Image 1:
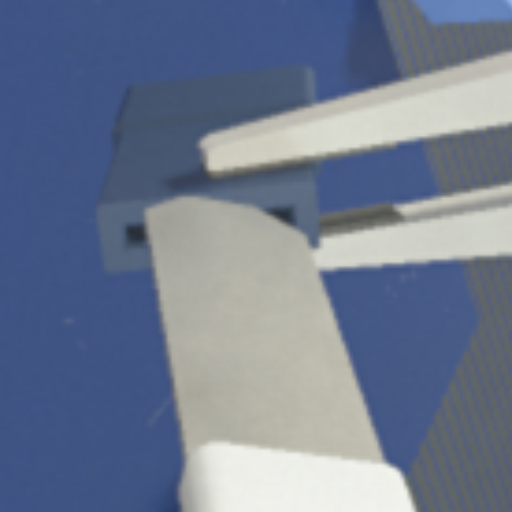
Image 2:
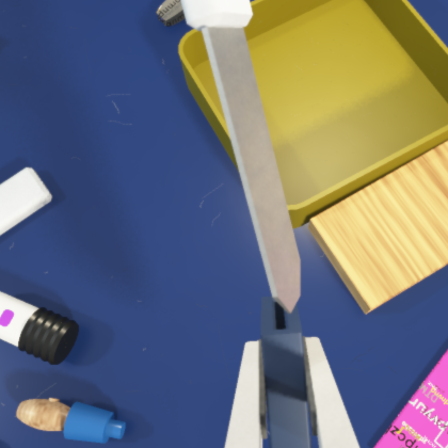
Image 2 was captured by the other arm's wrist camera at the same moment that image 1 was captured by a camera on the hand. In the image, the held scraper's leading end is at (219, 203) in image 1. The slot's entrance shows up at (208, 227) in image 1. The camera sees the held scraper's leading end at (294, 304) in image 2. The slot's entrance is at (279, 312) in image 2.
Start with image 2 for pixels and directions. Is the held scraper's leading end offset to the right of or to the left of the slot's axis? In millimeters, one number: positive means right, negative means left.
4.2
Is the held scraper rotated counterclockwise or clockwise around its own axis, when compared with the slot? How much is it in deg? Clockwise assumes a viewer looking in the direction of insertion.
Clockwise, 19°
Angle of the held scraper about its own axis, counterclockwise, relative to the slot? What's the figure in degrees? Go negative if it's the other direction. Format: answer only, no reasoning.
-19
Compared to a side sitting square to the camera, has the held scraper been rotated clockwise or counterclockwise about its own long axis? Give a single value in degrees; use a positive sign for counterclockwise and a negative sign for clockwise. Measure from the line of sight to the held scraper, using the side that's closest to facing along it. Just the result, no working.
-21
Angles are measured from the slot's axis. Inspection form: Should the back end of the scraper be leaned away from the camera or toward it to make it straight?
The back end should be leaned 7° away from the camera.
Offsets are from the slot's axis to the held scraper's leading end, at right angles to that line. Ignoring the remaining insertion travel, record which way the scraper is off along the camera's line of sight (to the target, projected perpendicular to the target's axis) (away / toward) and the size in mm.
Toward, 2.0 mm
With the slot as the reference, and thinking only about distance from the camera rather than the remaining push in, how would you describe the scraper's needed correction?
Further from the camera
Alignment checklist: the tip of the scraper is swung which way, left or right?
right
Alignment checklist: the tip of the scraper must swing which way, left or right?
left
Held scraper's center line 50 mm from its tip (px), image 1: (264, 377)
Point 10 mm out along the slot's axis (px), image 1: (206, 248)
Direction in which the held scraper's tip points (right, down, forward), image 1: [-0.12, -0.52, 0.84]
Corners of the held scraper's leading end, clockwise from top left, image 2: (297, 296), (300, 295), (290, 313), (288, 313)
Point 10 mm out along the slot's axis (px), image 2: (276, 277)
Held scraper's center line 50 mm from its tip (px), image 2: (247, 121)
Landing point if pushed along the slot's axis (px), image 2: (295, 314)
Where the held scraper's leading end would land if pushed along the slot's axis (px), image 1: (219, 198)
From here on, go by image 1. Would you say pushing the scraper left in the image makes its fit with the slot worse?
No
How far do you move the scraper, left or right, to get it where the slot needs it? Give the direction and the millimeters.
1.1 mm left
